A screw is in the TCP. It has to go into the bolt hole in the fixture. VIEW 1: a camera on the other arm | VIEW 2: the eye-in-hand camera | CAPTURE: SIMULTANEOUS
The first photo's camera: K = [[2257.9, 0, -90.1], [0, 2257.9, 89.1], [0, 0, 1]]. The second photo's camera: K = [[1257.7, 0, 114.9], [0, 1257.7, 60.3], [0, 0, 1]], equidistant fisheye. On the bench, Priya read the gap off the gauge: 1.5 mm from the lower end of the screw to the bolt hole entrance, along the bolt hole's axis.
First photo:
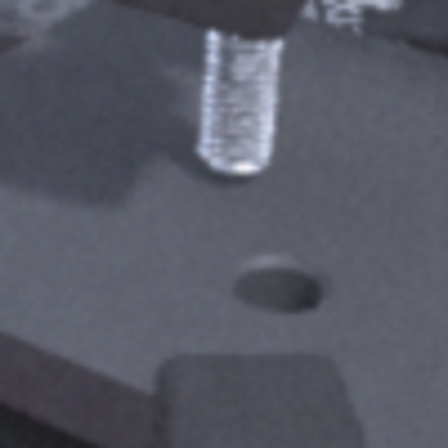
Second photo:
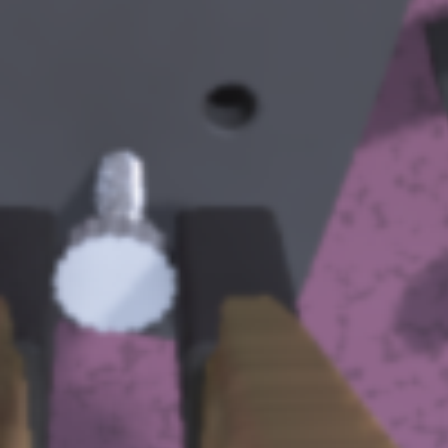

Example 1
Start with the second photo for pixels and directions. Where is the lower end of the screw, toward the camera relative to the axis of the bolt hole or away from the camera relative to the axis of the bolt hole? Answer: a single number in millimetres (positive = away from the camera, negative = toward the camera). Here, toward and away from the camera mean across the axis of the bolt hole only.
6
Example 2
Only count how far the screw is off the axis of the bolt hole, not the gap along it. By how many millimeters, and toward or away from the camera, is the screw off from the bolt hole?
6 mm away from the camera.
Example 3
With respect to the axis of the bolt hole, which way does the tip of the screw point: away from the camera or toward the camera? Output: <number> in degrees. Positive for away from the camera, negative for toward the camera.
0
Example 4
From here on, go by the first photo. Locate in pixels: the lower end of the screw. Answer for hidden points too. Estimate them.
(234, 157)
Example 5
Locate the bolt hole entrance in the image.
(279, 283)
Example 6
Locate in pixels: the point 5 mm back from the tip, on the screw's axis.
(239, 94)
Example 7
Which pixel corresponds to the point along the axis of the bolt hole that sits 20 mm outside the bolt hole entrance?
(303, 5)
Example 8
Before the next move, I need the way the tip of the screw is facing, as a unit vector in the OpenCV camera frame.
[-0.01, 0.89, 0.45]
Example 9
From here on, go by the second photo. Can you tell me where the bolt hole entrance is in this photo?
(230, 109)
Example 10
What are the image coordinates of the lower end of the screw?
(120, 170)
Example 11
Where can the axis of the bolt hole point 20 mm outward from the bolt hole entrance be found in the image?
(243, 209)
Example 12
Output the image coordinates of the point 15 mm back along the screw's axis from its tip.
(116, 247)
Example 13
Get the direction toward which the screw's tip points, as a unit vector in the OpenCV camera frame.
[0.03, -0.45, 0.89]
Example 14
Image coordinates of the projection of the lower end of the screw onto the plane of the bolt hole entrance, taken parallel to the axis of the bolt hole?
(120, 163)
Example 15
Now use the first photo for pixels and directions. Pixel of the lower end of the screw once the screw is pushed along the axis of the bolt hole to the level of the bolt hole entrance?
(233, 176)
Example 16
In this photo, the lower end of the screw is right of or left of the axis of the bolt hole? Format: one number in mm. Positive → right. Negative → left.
-4
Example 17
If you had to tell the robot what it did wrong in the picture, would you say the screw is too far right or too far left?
I'd say it's too far left.
